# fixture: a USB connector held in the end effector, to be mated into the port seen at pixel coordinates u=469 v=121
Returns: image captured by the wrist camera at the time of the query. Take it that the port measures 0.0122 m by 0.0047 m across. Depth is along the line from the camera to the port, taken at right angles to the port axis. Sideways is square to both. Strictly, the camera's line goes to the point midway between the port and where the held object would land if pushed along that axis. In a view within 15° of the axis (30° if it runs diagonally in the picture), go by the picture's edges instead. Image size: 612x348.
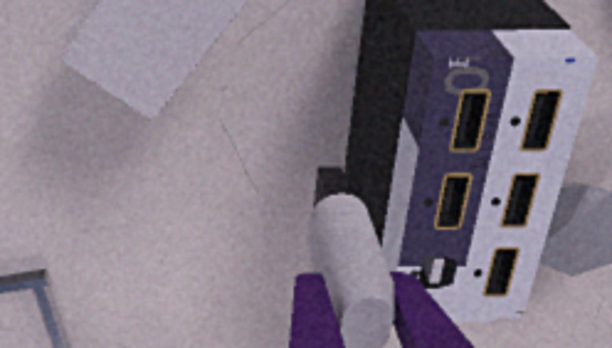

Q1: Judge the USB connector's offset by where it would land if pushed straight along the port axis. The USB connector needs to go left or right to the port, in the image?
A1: Right
